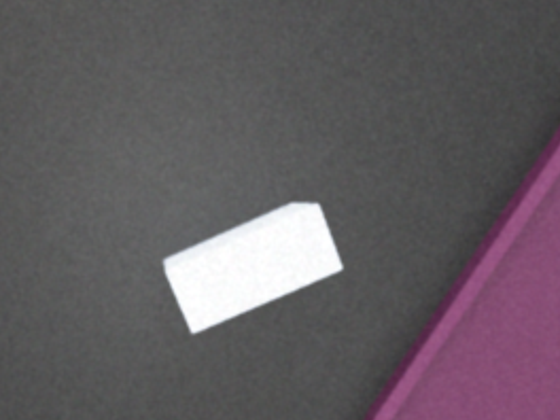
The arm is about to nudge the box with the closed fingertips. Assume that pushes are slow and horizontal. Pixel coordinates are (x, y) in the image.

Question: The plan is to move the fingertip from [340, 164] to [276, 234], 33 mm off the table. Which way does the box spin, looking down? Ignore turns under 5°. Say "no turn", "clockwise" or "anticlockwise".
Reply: no turn
